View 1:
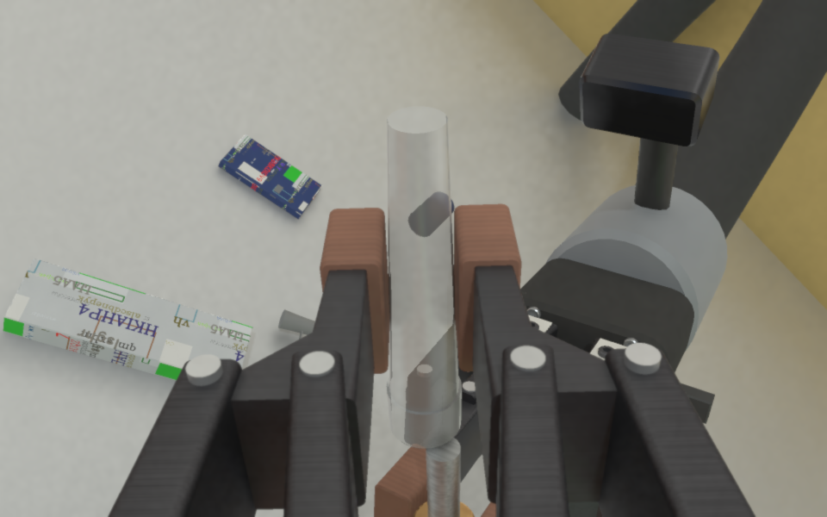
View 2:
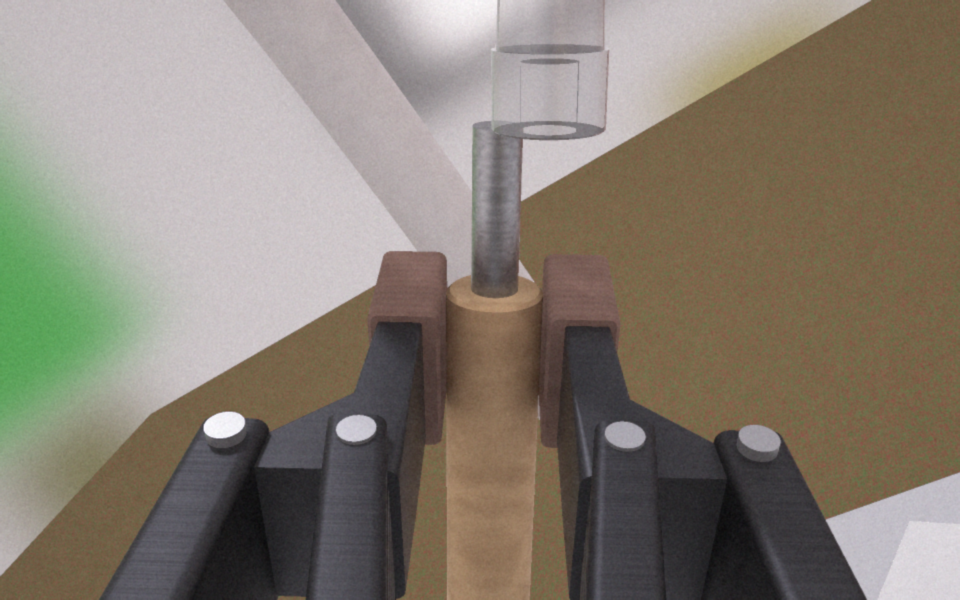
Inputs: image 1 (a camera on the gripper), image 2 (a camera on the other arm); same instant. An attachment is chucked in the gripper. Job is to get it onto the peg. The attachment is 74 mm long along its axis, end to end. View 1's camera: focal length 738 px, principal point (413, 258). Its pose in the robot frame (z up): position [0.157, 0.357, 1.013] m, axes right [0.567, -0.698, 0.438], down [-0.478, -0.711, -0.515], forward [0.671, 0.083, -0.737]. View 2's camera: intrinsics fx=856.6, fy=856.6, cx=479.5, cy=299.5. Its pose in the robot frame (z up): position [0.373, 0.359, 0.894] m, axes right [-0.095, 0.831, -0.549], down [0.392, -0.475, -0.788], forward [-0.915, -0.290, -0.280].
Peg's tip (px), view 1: (443, 448)
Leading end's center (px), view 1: (424, 420)
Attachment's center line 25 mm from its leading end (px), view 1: (422, 338)
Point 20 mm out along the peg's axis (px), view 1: (442, 380)
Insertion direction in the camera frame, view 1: [0.03, 0.83, 0.56]
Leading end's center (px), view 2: (548, 130)
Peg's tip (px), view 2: (497, 125)
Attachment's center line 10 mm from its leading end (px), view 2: (549, 57)
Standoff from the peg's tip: 0 mm
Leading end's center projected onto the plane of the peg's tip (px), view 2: (548, 133)
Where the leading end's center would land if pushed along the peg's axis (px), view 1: (424, 422)
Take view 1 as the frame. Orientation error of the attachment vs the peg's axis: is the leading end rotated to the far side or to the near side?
Far side
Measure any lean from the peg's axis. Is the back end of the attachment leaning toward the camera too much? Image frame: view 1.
Yes
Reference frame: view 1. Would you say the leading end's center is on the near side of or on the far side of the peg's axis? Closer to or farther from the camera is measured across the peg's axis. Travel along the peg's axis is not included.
Far side
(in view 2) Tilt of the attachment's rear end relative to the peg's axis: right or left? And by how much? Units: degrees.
1.4° left
